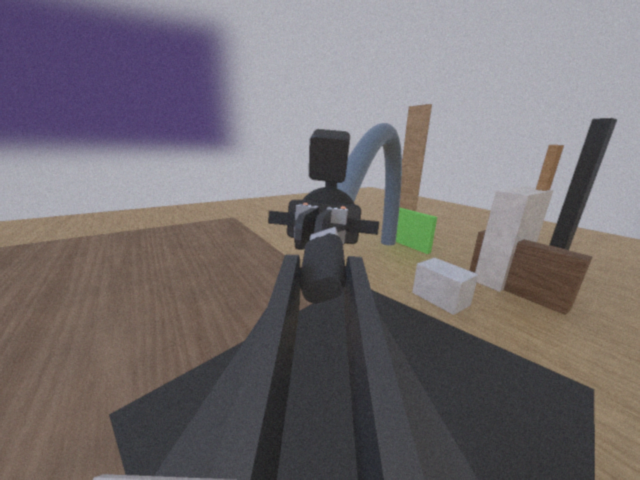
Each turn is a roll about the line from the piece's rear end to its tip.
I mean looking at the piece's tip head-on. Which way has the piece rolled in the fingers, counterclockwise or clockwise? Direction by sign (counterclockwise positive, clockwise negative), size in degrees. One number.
-21.4
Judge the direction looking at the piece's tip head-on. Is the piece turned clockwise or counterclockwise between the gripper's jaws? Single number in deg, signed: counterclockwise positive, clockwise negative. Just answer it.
-21.4
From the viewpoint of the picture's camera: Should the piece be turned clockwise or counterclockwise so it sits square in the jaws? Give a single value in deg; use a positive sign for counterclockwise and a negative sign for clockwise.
-21.4
